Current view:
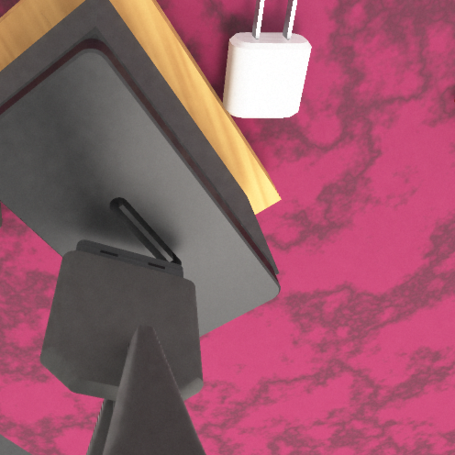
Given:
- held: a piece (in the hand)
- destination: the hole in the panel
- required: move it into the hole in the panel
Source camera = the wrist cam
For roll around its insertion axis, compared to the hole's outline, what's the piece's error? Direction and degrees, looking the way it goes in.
Counterclockwise 35°
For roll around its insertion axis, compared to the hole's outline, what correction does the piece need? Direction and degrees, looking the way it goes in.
Clockwise 35°
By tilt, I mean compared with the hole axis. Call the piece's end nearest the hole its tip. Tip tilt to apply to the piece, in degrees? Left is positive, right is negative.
+4°
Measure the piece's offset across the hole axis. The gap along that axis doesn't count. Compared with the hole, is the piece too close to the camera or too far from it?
Too far
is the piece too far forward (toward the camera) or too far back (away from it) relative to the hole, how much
too far back, 3.2 mm
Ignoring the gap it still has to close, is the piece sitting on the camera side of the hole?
No
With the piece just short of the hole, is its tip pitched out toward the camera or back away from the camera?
Out toward the camera
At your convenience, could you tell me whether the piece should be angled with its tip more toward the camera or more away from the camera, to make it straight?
Away
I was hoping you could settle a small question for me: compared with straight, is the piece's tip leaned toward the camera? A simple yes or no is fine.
Yes
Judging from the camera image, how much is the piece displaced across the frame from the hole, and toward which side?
5.4 mm toward the left
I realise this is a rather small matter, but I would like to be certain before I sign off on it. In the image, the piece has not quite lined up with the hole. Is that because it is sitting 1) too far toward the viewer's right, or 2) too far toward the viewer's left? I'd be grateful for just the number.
2
